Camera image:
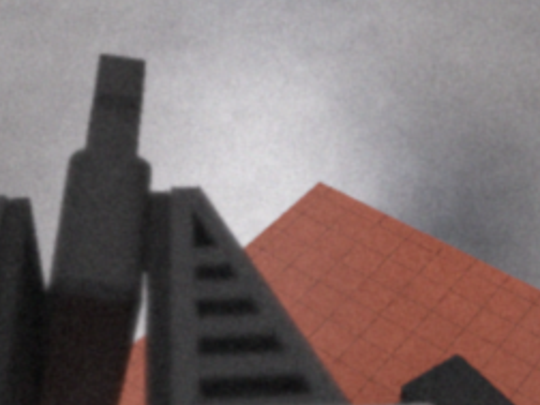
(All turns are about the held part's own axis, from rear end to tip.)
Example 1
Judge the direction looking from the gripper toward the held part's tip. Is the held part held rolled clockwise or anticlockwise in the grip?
clockwise
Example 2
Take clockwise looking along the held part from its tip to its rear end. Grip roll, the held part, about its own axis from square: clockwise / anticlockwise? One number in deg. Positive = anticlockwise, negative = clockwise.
13
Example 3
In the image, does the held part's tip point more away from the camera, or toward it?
away
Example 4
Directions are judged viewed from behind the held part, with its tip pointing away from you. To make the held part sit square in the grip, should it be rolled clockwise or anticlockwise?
anticlockwise
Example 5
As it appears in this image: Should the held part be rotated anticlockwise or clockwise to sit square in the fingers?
anticlockwise
